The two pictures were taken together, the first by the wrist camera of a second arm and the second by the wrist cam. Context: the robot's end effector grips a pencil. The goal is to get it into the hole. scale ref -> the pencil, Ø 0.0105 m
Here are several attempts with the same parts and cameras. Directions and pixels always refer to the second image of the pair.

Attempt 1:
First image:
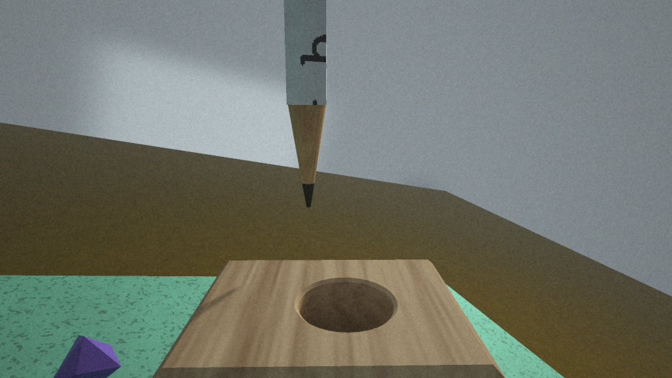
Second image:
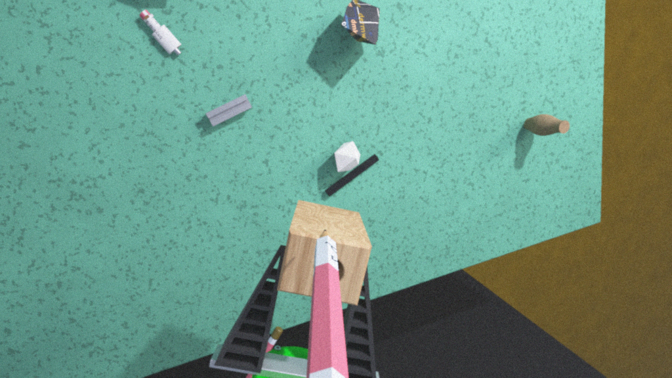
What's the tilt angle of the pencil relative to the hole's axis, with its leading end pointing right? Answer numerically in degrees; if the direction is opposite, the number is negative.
0

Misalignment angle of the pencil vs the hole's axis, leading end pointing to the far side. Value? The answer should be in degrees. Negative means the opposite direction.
0

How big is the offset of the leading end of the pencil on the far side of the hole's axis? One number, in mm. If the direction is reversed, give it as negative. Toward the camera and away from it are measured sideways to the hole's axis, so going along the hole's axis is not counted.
-28.9

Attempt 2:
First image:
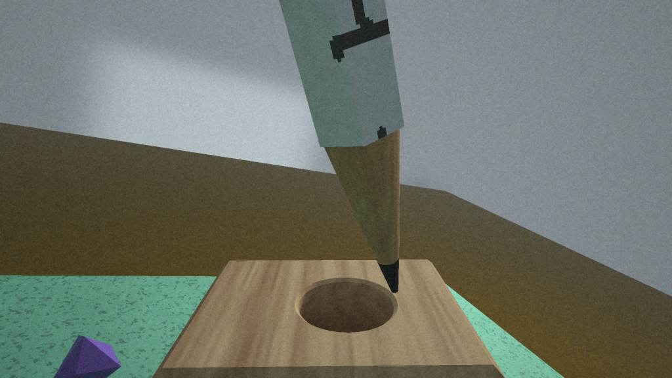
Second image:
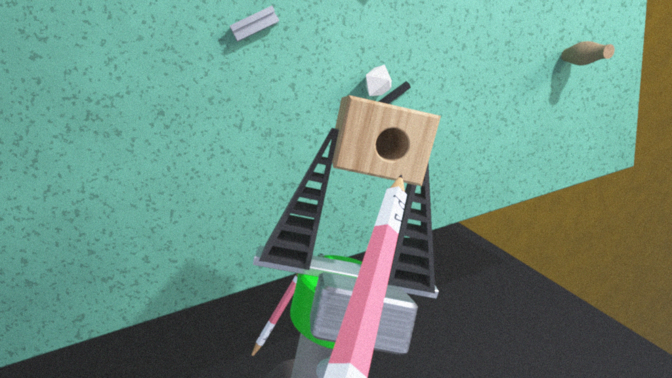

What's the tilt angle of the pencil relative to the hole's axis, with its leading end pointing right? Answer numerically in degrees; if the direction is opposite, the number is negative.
17

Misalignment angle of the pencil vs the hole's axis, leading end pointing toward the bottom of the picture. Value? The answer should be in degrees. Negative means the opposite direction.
-12

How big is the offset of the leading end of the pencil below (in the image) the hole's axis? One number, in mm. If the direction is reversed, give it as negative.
14.7
